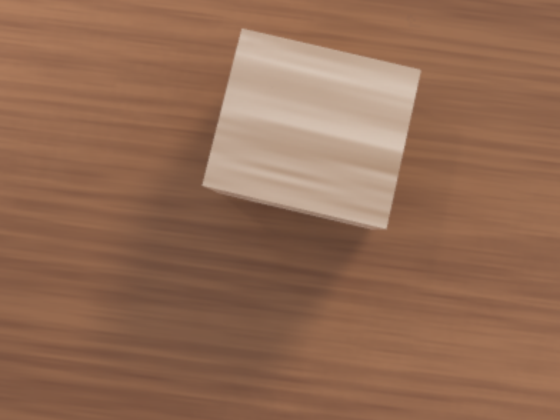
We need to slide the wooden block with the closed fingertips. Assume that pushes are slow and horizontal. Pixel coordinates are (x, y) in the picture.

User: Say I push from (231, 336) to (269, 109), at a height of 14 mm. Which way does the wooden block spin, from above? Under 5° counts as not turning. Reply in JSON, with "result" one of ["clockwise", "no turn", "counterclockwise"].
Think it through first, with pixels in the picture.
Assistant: In the picture, it goes mostly up.
The center of mass is at (311, 136).
The push's line passes left of the center of mass.
Pushing up, left of the center of mass, turns it clockwise.
Answer: {"result": "clockwise"}
